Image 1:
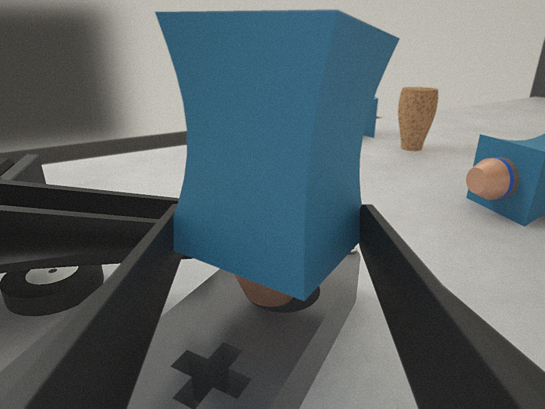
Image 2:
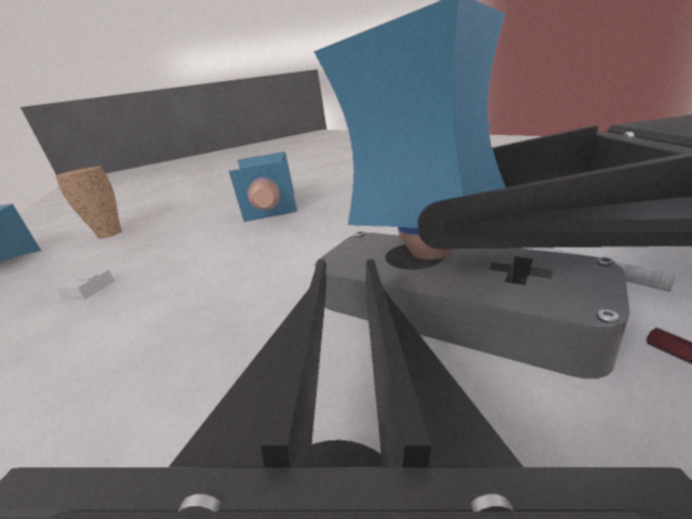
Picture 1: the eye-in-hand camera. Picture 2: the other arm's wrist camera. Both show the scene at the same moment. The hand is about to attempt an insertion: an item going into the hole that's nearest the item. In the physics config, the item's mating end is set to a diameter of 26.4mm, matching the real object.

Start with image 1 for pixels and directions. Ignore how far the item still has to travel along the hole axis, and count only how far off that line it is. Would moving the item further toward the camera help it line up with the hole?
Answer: No

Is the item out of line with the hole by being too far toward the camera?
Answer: Yes

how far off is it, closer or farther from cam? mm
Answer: closer, 7.3 mm

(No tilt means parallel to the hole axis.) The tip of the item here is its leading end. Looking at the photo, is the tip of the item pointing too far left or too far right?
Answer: It's pointing too far left.

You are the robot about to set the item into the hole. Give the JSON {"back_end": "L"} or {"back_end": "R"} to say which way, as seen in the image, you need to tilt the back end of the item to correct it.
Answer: {"back_end": "L"}

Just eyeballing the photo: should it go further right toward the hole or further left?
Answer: It should go further right.

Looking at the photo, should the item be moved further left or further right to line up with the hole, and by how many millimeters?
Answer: Further right, 4.8 mm

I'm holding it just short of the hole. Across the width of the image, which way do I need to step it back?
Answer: To the right.

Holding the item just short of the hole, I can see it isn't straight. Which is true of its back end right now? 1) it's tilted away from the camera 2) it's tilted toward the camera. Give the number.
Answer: 1

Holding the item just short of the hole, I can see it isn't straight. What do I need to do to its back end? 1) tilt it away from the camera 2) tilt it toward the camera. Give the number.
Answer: 2

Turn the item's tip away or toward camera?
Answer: away
